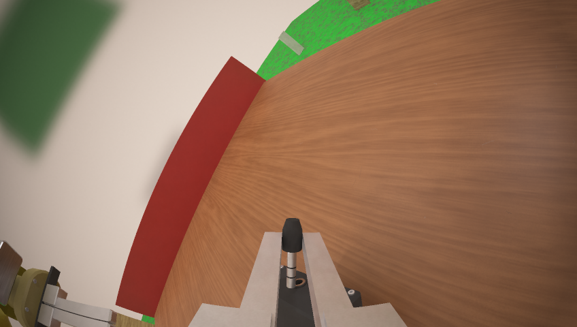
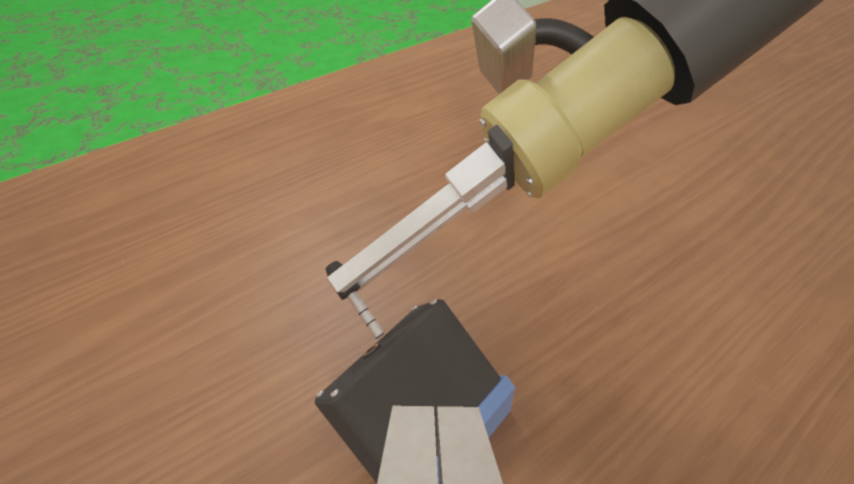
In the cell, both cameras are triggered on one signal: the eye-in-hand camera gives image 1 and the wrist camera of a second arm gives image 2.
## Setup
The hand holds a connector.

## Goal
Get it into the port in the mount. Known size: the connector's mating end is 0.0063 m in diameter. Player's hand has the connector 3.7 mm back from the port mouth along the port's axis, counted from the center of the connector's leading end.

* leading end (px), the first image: x=291, y=287
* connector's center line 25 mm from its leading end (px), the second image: x=355, y=300

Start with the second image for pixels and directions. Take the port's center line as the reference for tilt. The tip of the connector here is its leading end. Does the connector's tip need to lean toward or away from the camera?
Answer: It needs to lean away from the camera.

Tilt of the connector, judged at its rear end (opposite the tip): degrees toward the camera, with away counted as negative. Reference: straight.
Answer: -15°
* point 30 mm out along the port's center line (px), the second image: x=339, y=307
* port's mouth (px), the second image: x=370, y=349

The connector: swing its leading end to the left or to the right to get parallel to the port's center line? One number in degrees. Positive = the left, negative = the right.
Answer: -3

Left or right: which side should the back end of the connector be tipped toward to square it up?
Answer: Left
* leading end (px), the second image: x=380, y=336
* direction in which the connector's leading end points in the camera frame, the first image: [-0.02, 1.00, 0.00]
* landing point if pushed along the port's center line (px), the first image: x=292, y=291
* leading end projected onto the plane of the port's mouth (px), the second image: x=384, y=341
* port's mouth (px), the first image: x=298, y=282

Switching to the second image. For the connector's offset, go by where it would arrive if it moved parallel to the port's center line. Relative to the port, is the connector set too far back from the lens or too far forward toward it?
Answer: Too far forward toward the lens, 8 mm.

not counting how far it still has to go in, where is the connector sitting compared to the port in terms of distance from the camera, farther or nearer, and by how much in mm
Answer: nearer, 8 mm
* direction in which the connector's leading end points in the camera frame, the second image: [0.58, 0.79, -0.18]
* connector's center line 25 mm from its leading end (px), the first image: x=291, y=255
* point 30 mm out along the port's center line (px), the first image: x=288, y=247
